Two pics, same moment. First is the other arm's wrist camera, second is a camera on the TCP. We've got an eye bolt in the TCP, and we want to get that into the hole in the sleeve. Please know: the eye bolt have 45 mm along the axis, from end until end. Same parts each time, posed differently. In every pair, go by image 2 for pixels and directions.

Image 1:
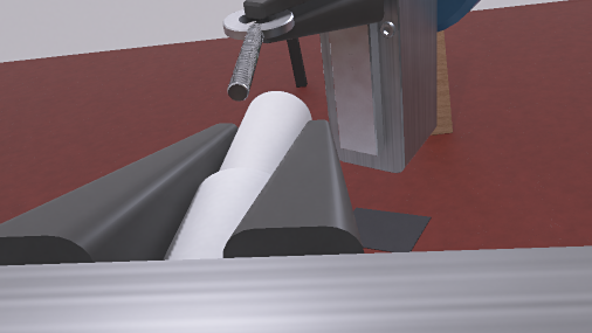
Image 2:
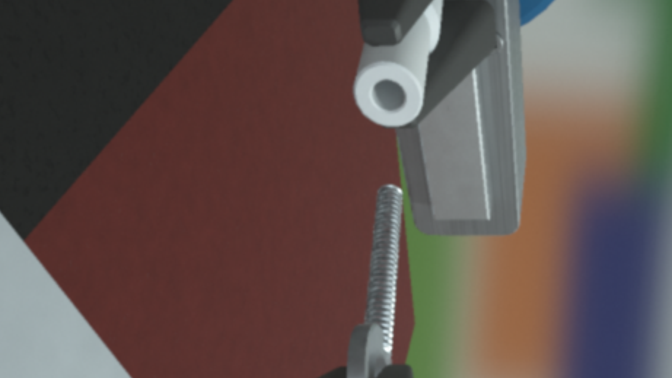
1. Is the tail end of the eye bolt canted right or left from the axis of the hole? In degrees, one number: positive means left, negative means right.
-3
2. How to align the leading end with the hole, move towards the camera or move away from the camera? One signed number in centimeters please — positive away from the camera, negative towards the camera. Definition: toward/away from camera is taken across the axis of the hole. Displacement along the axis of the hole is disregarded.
-0.9

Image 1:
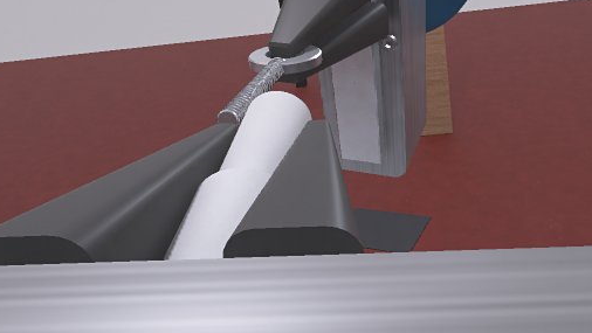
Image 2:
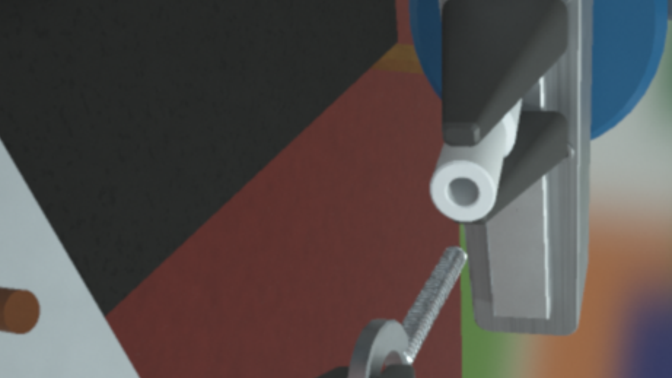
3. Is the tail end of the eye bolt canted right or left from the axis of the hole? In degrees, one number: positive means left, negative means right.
8
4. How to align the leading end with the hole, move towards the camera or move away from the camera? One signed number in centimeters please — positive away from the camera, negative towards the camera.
-1.0
